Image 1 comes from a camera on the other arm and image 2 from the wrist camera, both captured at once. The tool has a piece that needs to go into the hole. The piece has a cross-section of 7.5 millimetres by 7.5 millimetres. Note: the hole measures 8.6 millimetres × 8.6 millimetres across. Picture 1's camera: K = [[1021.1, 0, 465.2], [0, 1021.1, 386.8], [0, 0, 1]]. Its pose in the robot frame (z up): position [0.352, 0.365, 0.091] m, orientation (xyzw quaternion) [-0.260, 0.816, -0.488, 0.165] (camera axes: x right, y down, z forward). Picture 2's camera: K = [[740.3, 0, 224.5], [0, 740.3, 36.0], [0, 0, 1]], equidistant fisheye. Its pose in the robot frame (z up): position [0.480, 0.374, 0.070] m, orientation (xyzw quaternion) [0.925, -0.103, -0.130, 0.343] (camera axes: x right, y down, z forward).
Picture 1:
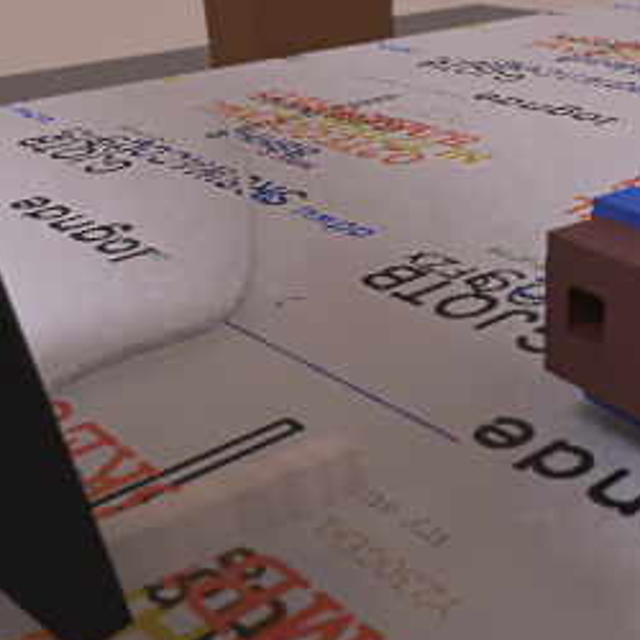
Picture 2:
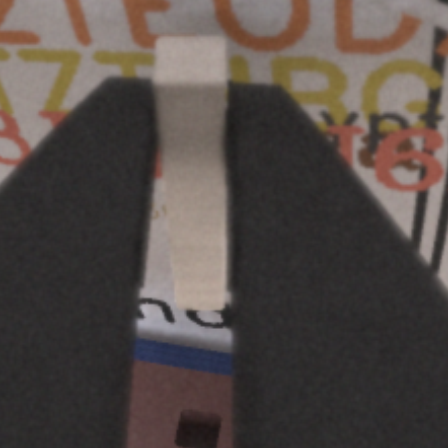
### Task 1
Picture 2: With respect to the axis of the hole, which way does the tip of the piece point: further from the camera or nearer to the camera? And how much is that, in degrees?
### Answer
0°
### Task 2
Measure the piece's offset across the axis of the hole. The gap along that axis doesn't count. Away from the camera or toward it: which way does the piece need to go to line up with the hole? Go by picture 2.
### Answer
toward
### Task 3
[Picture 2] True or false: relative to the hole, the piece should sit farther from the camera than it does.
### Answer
False
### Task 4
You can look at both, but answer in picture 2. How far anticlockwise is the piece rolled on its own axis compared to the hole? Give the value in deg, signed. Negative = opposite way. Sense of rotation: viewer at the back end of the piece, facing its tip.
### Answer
+9
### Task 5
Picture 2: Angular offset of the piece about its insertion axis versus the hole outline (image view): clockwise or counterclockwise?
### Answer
counterclockwise
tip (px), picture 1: [351, 462]
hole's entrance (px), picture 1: [585, 315]
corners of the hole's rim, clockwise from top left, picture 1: [567, 282], [605, 298], [602, 348], [566, 331]
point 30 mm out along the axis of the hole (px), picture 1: [433, 369]
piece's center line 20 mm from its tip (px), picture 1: [220, 514]
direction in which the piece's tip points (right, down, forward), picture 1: [0.79, -0.30, 0.53]
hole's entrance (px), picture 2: [198, 430]
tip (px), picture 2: [200, 289]
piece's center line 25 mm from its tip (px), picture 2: [196, 200]
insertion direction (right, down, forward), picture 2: [0.00, 0.74, 0.67]
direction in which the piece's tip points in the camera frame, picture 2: [0.00, 0.74, 0.67]
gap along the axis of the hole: 45 mm
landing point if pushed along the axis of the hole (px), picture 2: [206, 387]
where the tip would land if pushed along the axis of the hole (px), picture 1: [583, 371]
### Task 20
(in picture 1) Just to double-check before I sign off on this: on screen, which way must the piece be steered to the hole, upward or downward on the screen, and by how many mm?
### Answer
Upward, 8 mm
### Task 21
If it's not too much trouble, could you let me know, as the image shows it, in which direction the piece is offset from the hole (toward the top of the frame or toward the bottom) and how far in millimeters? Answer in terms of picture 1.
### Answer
Toward the bottom of the frame, 8 mm
